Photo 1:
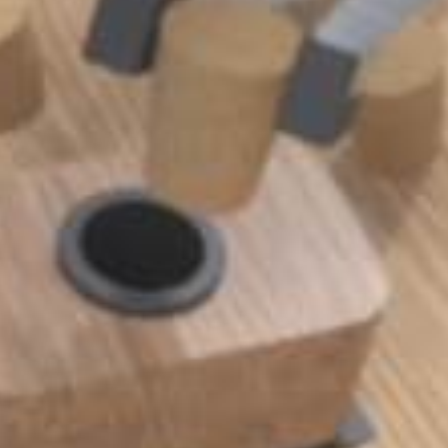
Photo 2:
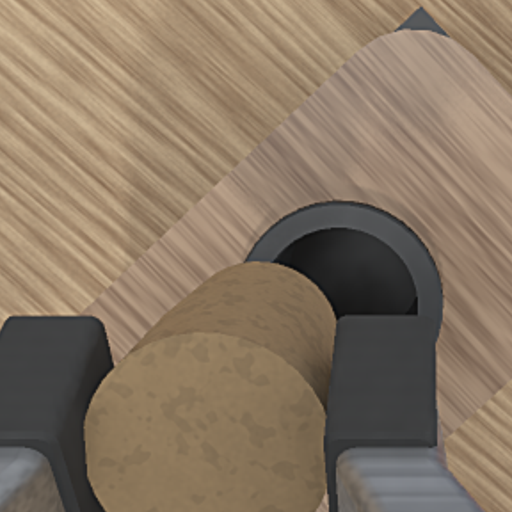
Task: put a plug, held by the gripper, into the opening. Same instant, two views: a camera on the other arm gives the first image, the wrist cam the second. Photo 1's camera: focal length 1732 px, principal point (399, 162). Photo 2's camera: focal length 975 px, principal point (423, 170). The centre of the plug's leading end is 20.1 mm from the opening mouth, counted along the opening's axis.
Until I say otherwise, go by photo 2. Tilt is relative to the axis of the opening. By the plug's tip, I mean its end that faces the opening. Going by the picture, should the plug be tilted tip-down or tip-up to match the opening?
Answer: tip-down

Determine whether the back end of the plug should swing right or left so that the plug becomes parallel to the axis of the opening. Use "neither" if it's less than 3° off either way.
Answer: neither
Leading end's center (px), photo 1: (199, 180)
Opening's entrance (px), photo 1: (142, 245)
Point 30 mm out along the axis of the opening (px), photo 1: (165, 120)
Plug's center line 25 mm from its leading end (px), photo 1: (228, 58)
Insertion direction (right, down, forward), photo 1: [-0.23, 0.73, 0.65]
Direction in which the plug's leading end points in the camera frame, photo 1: [-0.25, 0.80, 0.54]
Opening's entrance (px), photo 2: (338, 306)
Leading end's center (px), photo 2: (260, 336)
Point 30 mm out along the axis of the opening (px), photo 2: (312, 360)
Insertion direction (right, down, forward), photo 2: [0.01, -0.07, 1.00]
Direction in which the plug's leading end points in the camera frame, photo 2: [0.00, -0.20, 0.98]
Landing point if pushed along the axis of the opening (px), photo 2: (284, 304)
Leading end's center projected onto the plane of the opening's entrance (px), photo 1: (182, 261)
